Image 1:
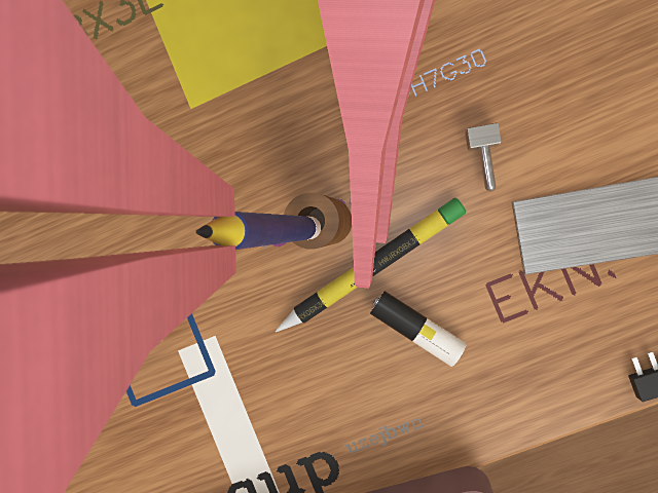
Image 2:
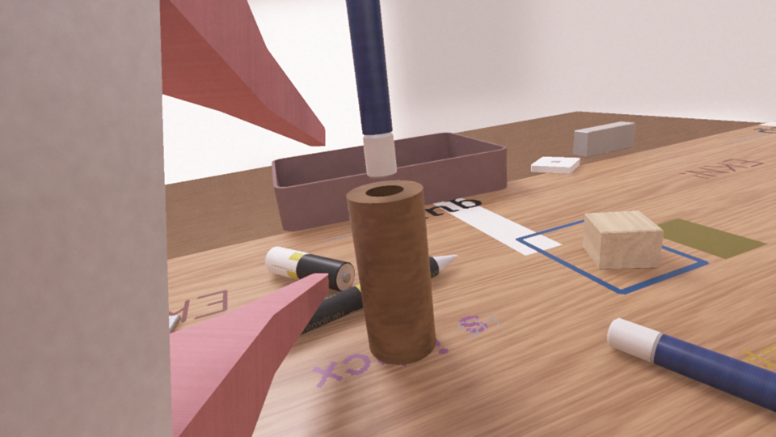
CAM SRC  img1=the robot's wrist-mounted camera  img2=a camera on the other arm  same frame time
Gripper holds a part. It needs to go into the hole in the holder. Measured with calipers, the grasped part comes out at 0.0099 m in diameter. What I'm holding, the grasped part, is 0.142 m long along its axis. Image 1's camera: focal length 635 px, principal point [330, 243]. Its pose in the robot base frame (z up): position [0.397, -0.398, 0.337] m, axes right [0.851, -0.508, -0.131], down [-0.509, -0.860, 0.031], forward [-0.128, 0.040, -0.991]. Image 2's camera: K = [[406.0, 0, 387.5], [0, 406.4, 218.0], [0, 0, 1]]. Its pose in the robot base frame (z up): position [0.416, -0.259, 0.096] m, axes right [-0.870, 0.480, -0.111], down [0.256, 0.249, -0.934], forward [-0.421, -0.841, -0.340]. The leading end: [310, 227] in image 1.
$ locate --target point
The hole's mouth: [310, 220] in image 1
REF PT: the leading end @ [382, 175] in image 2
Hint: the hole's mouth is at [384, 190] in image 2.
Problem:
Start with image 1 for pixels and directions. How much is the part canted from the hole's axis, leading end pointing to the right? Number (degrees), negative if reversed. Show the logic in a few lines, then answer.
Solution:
Leading end at [310, 227]
50 mm back along its center line: [286, 228]
If it were straight, that would be at [287, 228]
The difference has a component of 0.9 px to the left
At about 2.75 px/mm, that's 0.9 / 2.75 = 0.3 mm
Its tail end leans asin(0.3 / 50) = 0° that way
Final answer: 0
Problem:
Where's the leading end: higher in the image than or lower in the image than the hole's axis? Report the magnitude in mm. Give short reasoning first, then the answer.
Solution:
Leading end at [310, 227], hole at [310, 220]
Gap along the axis ≈ 4.3 mm
Pushed straight in, it lands at [311, 227]
Its miss has a component of 7.0 px toward the bottom of the picture
Scale that way ≈ 2.26 px/mm
Offset = 7.0 / 2.26 = 3.1 mm
Final answer: Lower, 3.1 mm
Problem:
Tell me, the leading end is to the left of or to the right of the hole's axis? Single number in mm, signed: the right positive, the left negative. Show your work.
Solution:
Leading end at [310, 227], hole at [310, 220]
Gap along the axis ≈ 4.3 mm
Pushed straight in, it lands at [311, 227]
Its miss has a component of 0.9 px to the right
Scale that way ≈ 2.23 px/mm
Offset = 0.9 / 2.23 = 0.4 mm
Final answer: 0.4
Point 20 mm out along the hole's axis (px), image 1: [302, 220]
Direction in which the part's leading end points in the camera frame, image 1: [0.14, -0.03, 0.99]
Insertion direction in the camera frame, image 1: [0.13, -0.03, 0.99]
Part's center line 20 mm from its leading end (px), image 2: [375, 113]
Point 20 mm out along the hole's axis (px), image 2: [377, 128]
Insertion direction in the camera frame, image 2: [0.11, 0.93, 0.34]
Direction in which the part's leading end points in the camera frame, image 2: [0.10, 0.93, 0.34]
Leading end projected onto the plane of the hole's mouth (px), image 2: [383, 188]
